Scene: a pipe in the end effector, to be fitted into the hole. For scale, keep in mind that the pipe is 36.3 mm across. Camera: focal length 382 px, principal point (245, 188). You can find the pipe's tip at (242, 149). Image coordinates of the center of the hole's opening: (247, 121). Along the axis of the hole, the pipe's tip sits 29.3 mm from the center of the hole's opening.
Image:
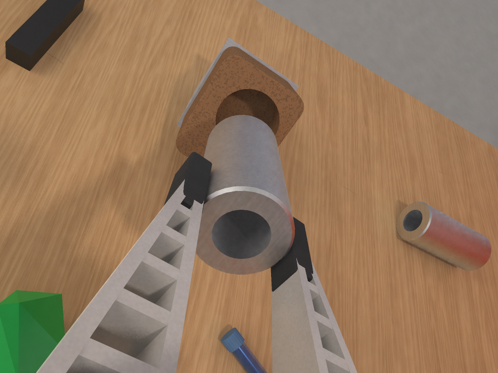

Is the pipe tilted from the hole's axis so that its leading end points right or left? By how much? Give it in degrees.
Right, 2.7 degrees
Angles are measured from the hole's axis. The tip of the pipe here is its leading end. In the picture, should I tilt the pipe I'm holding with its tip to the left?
Yes
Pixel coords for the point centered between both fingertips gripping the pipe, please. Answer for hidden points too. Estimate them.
(242, 201)
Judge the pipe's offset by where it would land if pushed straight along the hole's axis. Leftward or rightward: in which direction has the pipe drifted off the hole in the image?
Leftward
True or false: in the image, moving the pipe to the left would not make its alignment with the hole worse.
False
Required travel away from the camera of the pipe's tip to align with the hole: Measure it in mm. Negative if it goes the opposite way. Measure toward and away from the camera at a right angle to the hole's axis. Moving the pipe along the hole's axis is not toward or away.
-5.5
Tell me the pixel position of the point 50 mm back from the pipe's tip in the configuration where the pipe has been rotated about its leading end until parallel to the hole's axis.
(247, 192)
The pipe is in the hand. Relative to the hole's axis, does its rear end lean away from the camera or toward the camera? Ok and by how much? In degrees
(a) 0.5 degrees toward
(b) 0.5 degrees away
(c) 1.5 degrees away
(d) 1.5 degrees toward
c
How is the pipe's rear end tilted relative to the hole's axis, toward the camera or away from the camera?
Away
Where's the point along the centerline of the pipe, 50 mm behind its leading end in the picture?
(241, 196)
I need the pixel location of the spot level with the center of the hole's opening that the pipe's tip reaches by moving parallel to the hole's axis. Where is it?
(240, 131)
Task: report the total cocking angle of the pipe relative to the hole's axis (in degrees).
3.1 degrees
